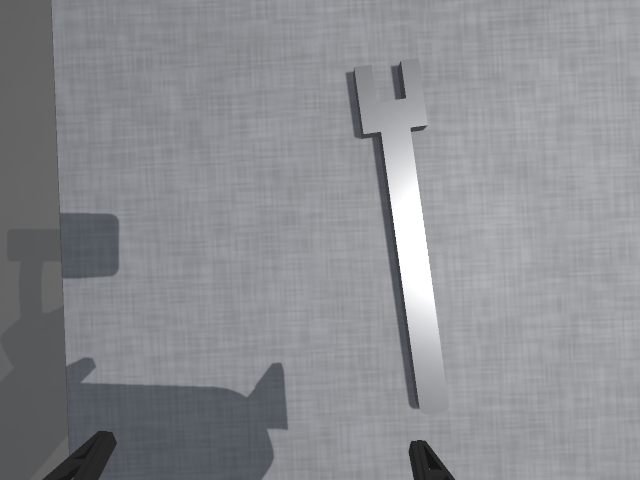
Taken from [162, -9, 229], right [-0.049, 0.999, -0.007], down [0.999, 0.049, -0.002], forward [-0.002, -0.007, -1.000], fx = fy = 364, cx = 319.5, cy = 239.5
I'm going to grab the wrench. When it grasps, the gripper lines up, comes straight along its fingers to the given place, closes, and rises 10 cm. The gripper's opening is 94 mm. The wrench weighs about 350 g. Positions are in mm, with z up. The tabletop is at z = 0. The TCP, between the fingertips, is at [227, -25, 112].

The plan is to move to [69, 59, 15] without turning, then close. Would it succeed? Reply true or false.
false
